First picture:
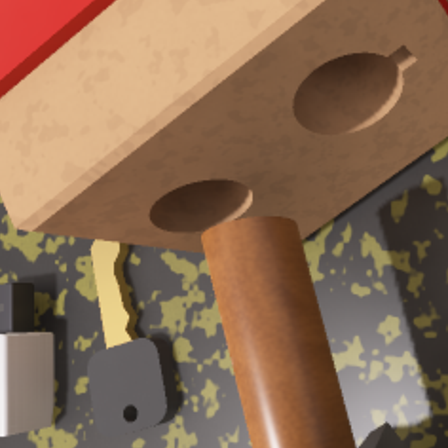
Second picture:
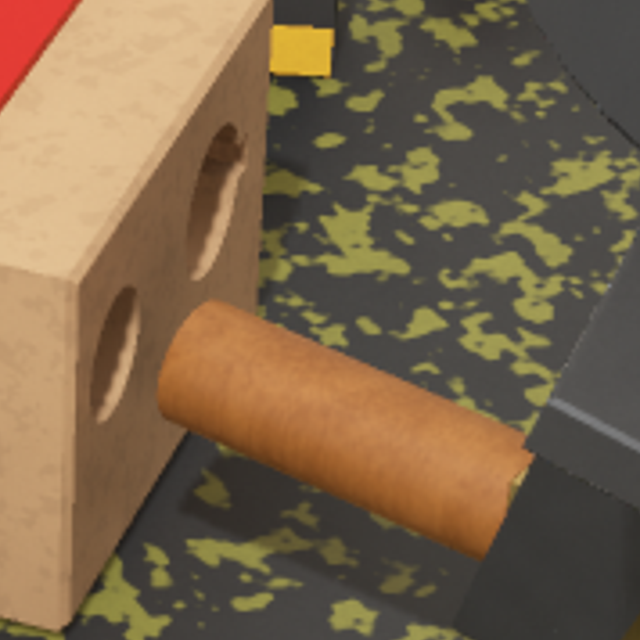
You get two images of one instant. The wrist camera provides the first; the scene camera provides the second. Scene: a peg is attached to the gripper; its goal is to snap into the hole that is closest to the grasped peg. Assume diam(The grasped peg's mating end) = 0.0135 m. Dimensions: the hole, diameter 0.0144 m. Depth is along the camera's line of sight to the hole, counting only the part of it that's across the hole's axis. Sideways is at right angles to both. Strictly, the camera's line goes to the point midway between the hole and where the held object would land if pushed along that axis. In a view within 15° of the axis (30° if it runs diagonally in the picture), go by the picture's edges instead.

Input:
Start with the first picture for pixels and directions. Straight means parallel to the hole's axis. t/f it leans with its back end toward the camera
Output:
false

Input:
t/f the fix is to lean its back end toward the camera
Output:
true

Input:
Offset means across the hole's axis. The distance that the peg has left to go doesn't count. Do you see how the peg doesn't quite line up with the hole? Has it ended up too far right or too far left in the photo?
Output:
It's ended up too far right.

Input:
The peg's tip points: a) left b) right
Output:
b

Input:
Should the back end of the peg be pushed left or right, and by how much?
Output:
Right, 11°
